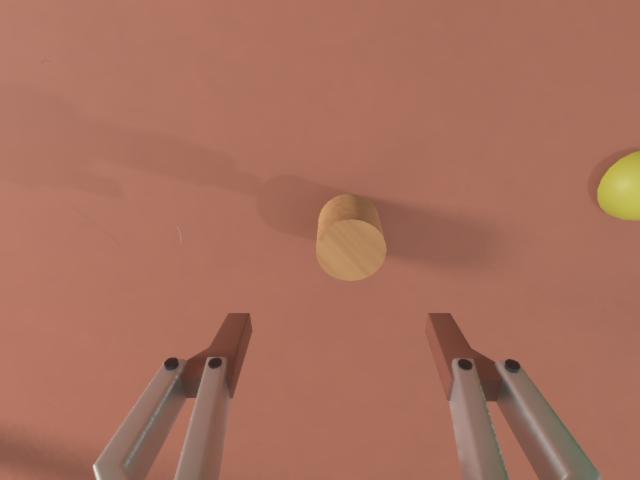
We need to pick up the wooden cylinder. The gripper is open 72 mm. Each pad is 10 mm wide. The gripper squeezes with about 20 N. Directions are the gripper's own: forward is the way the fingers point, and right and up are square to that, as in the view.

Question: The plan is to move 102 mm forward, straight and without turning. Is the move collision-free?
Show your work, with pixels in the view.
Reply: Path of the gripper's tip: [337, 322] to [336, 220]
Height above the table: 87 mm to -15 mm
After 88 mm, a finger hits the table at [409, 221].
Answer: No.
